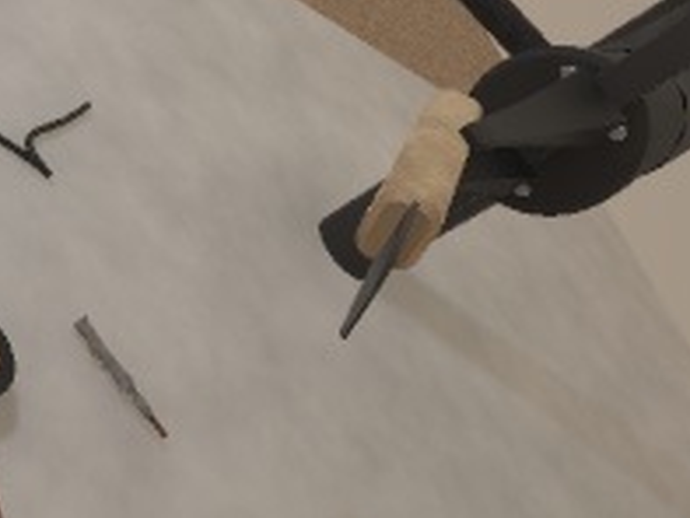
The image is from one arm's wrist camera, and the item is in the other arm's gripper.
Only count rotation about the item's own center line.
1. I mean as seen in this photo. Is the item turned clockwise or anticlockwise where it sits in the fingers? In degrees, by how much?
anticlockwise, 23 degrees
